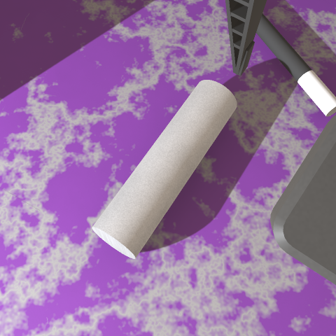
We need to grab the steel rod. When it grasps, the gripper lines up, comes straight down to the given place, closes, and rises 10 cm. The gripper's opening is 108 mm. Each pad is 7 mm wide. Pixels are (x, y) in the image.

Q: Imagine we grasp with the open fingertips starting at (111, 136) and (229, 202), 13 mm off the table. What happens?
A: It's held firmly, and lifts cleanly.
